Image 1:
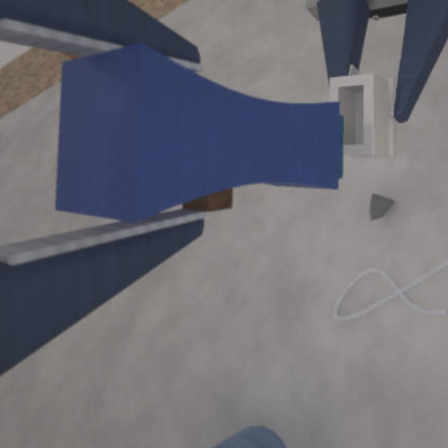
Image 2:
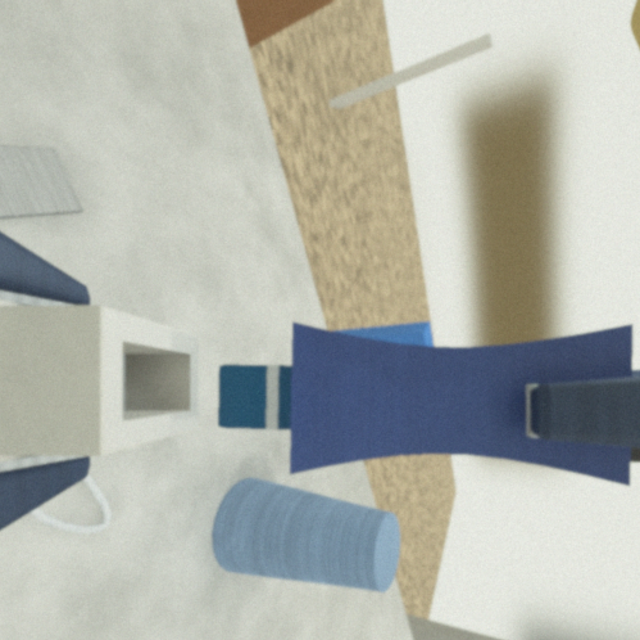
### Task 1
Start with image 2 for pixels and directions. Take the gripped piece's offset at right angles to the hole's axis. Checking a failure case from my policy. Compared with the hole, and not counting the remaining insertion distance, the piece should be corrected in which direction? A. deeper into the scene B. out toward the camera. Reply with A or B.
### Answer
B

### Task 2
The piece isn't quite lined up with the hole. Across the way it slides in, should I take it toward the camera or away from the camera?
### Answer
toward

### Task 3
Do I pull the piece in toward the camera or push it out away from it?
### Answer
Pull it in toward the camera, 13.7 mm.

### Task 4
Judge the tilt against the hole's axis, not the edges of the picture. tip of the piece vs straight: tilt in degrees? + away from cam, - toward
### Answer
+2°

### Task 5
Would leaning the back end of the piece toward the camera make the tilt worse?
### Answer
Yes

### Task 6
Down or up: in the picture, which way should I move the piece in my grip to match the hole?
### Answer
up

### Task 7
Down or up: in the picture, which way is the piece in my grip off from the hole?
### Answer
down

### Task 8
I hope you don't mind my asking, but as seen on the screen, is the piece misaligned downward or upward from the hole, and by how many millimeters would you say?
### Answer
Downward, 2.6 mm
